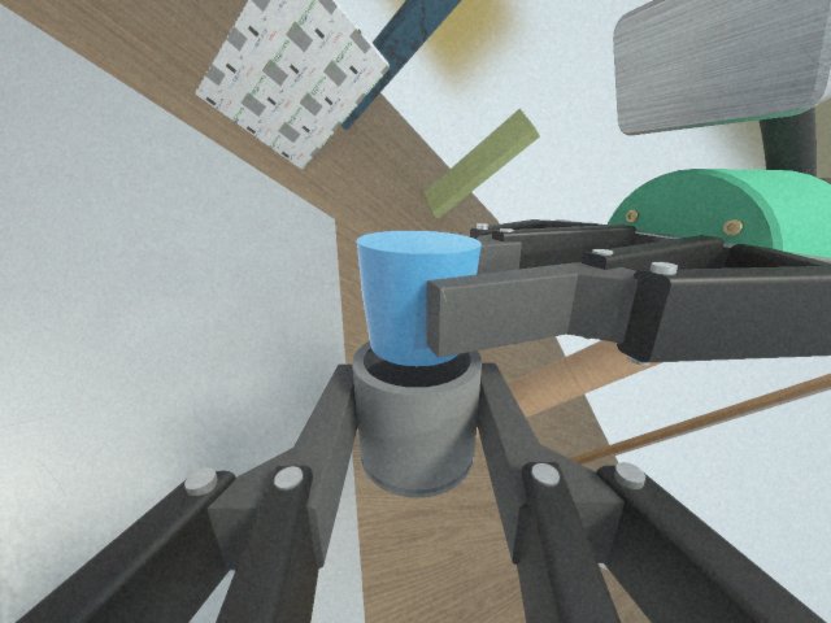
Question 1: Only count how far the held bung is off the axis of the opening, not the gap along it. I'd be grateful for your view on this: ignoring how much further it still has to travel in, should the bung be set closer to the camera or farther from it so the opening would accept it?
closer

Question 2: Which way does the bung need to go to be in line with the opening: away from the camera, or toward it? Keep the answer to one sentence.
It needs to go toward the camera.

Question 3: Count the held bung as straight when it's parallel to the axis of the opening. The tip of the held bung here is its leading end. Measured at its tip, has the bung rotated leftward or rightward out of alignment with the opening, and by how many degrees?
Leftward, 2°

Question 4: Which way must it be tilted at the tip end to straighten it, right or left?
right
